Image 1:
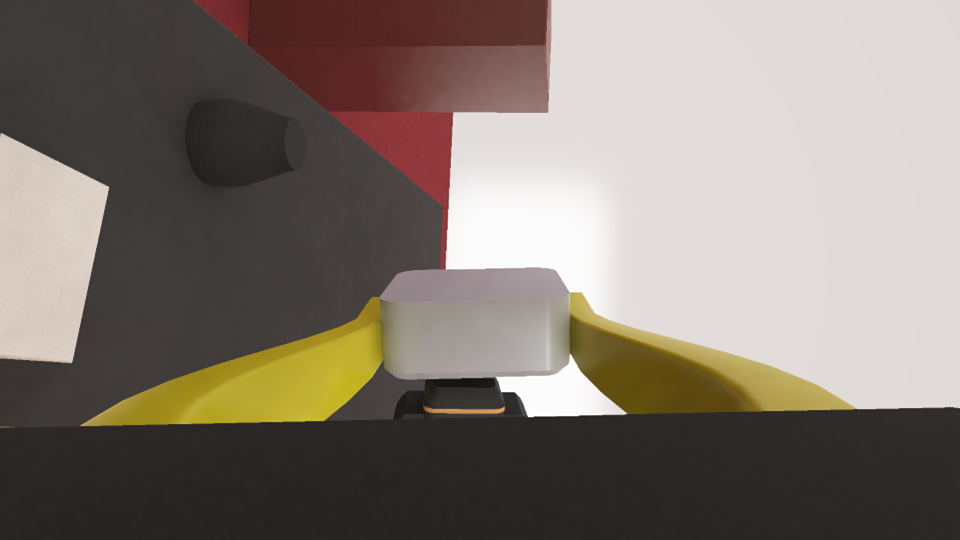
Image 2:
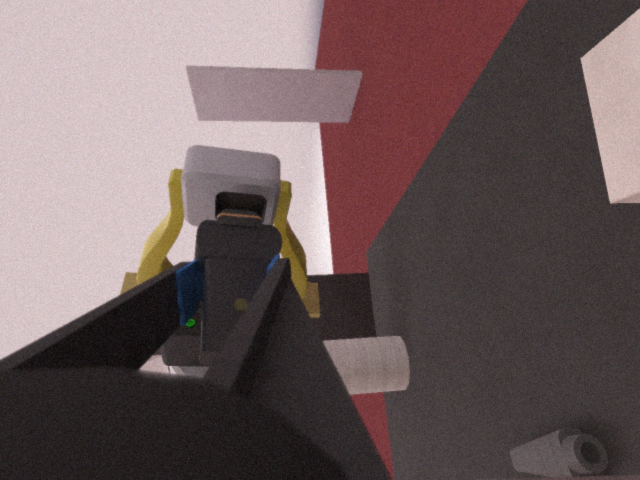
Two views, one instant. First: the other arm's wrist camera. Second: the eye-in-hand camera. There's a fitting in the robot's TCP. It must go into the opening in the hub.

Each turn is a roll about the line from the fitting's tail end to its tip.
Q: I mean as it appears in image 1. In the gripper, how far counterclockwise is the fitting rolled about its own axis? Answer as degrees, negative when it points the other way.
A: 19.1
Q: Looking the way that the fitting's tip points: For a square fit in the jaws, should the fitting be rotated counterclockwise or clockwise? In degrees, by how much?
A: 19.1° counterclockwise
